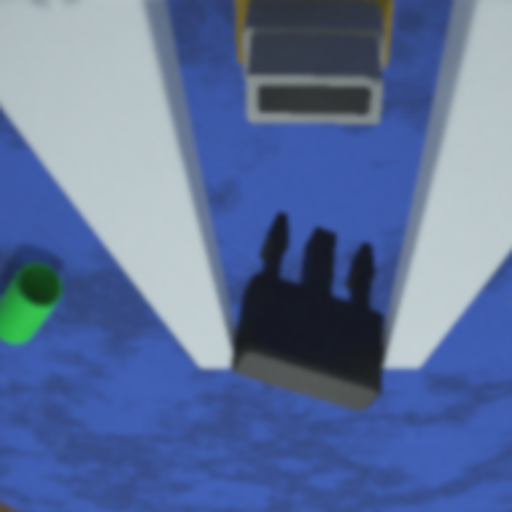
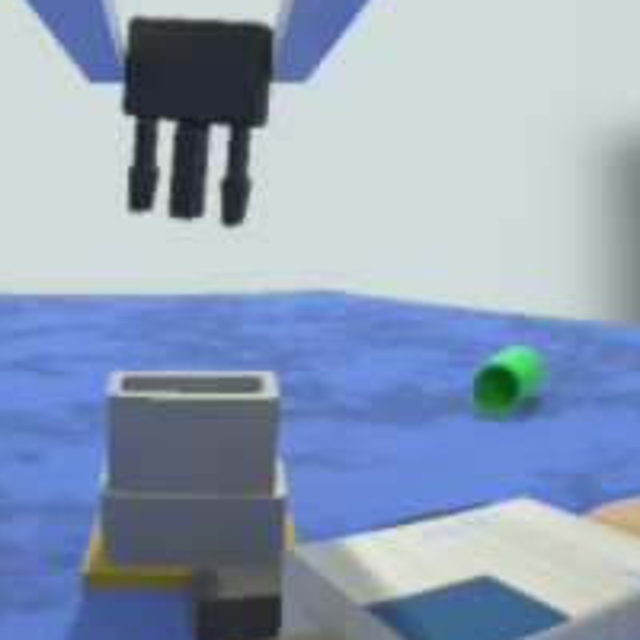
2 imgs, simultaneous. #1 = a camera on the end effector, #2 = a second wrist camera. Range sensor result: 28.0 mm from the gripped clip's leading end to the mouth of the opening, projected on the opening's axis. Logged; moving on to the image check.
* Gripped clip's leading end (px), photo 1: (320, 237)
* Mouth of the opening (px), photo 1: (314, 99)
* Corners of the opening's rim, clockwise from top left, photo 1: (257, 84), (372, 86), (369, 115), (257, 113)
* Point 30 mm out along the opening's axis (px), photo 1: (314, 181)
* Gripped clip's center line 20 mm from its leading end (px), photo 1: (313, 308)
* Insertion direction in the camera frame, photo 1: [0.00, -0.76, 0.65]
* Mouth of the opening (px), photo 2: (192, 384)
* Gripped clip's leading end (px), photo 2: (185, 217)
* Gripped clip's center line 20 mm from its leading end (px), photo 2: (193, 115)
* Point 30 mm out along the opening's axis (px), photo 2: (192, 225)
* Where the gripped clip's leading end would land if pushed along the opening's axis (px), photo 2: (186, 352)
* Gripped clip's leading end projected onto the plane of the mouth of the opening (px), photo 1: (319, 159)

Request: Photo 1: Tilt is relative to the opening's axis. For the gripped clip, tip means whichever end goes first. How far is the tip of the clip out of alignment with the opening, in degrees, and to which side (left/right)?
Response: 4.4 degrees, right

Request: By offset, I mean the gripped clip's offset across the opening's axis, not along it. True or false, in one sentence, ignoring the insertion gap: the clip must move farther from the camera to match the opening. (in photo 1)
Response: False, it must not move farther from the camera.

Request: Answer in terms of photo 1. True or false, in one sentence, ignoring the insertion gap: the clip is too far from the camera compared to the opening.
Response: True, it is too far from the camera.

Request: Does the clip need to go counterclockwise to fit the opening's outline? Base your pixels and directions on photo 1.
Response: Yes

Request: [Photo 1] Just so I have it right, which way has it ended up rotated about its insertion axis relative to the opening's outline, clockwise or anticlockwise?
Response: Clockwise

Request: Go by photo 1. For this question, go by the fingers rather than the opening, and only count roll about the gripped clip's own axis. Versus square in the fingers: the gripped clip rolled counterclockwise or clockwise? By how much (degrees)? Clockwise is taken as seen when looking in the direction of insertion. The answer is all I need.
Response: 22.8 deg clockwise

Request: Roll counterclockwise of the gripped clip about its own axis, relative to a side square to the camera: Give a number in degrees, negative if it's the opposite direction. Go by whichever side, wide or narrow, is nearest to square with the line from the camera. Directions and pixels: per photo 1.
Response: -19.3

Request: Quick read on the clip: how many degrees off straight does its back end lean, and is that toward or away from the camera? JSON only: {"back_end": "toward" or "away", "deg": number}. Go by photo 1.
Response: {"back_end": "away", "deg": 1.8}

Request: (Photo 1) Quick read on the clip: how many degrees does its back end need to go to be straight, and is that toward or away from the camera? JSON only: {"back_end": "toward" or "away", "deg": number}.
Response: {"back_end": "toward", "deg": 1.8}

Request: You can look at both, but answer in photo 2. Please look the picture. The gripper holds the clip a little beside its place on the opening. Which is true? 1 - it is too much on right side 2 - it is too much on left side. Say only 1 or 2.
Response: 2

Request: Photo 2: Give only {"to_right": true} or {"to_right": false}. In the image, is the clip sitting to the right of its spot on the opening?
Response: {"to_right": false}

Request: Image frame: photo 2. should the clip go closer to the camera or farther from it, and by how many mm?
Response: closer to the camera, 17.0 mm
